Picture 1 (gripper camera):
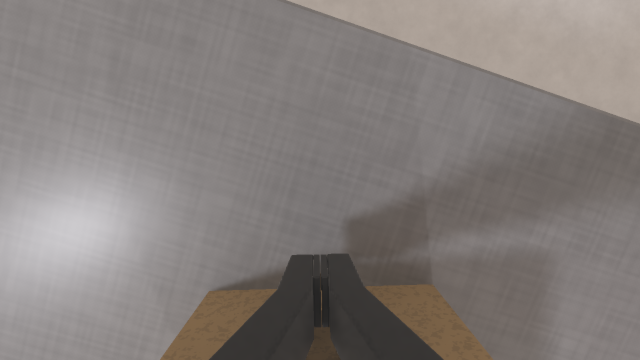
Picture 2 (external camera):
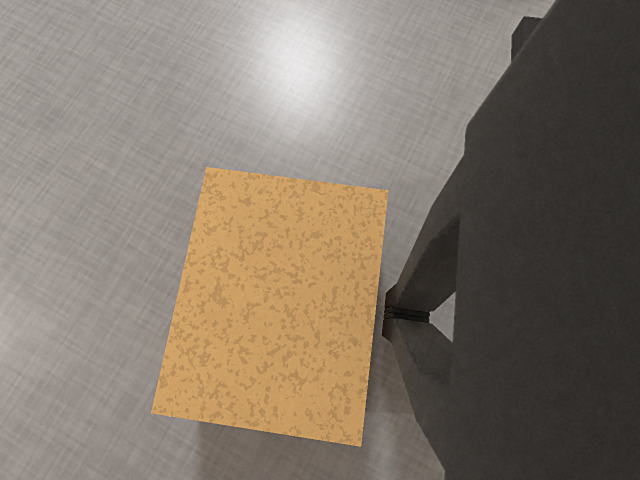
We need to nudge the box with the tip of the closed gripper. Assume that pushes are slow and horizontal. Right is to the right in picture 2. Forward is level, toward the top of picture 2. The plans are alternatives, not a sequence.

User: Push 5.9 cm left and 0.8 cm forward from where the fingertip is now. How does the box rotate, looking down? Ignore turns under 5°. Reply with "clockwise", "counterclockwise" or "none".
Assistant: none

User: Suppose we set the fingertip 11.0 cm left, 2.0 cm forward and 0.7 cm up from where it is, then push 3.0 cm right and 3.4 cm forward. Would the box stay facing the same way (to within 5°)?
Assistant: No.

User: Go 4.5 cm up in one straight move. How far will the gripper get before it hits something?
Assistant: All the way

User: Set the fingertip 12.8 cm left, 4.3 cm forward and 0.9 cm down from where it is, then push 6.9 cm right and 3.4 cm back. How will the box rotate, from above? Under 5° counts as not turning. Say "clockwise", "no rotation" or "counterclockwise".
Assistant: no rotation

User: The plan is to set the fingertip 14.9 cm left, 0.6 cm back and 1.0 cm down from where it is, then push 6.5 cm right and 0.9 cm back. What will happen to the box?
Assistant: It slides, and turns counterclockwise by about 10° (seen from above).

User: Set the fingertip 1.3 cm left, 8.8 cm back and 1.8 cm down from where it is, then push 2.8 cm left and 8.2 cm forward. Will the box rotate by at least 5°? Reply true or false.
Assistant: true

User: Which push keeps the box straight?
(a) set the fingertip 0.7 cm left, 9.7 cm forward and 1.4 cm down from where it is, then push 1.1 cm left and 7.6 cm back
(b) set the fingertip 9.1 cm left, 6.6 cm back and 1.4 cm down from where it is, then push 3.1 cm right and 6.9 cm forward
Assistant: (b)

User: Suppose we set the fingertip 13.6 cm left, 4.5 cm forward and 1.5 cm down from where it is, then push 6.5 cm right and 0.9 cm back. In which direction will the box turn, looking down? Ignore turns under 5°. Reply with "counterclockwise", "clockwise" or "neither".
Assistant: clockwise

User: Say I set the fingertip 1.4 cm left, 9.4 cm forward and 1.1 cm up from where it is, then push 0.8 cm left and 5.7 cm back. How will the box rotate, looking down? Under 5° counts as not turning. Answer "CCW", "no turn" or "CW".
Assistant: CW

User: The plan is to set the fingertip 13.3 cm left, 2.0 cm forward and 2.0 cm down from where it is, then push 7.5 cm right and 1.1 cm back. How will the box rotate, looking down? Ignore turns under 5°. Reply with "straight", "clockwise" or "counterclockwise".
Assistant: straight

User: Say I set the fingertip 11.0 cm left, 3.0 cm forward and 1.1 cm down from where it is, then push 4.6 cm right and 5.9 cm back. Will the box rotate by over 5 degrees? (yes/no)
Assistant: yes

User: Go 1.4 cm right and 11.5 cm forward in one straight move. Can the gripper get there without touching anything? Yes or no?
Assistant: Yes

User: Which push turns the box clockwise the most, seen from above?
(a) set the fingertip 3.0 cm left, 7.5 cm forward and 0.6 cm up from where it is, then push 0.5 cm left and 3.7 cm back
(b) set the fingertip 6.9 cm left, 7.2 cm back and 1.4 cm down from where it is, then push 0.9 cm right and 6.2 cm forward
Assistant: (a)
